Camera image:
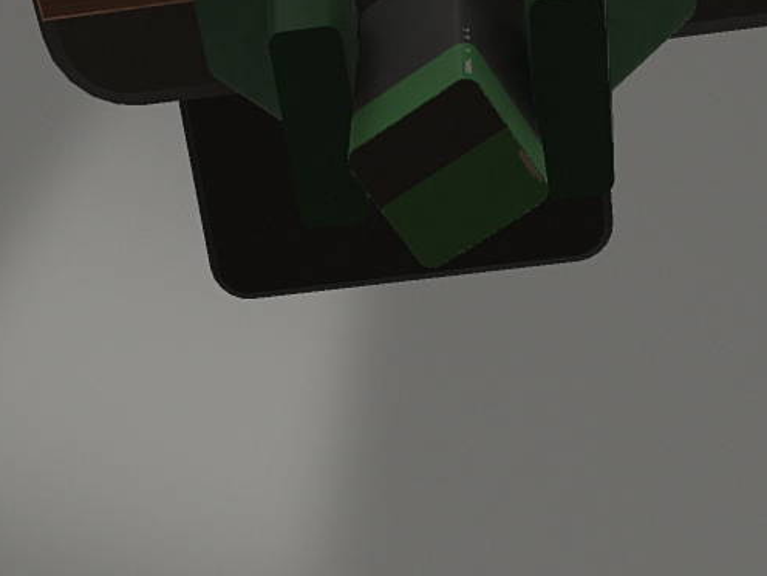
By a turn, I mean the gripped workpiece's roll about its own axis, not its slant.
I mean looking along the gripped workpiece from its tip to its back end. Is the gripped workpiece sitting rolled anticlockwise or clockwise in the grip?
anticlockwise
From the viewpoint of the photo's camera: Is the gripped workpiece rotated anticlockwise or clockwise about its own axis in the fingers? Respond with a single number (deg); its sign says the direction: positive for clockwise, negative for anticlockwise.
-27.3
